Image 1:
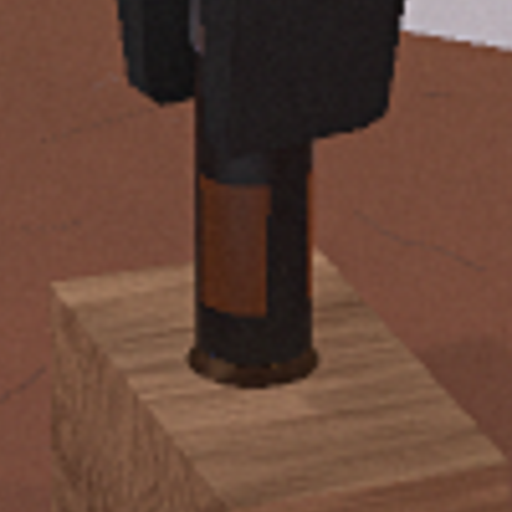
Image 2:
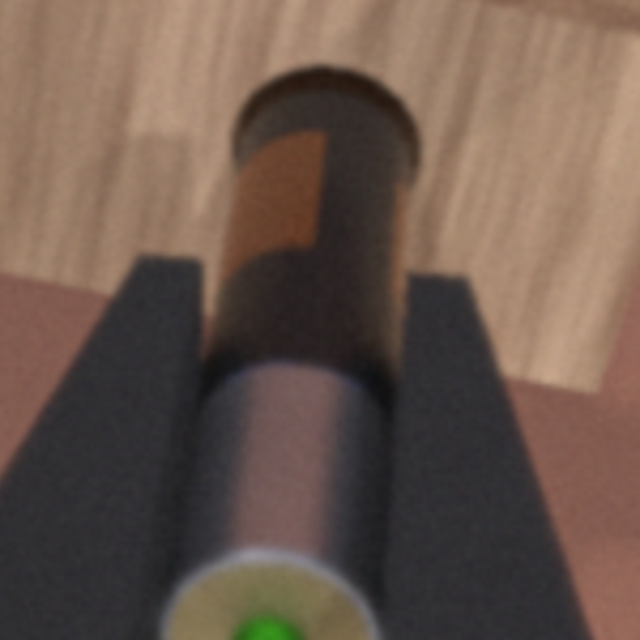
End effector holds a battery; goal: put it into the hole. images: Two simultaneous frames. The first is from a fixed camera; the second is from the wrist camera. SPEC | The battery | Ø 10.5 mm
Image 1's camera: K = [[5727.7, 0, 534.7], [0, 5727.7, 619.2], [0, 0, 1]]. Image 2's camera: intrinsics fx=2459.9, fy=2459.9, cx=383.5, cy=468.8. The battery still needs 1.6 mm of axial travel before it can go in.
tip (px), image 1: x=254, y=342
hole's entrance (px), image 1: x=253, y=359
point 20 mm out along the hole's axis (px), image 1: x=254, y=153
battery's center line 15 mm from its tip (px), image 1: x=254, y=189
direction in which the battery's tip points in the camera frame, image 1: [-0.02, 0.87, 0.48]
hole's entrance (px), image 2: x=326, y=150
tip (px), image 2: x=324, y=164
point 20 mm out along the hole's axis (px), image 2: x=305, y=335
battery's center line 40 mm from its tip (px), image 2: x=275, y=587
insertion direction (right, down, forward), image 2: [0.04, -0.61, 0.79]
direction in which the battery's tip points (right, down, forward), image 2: [0.04, -0.61, 0.79]
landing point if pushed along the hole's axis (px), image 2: x=326, y=151
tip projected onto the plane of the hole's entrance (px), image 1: x=253, y=358

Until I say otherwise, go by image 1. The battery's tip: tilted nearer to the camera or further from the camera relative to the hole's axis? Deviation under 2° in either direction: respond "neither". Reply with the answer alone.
neither

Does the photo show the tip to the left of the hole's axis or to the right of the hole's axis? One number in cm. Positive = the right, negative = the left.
0.0
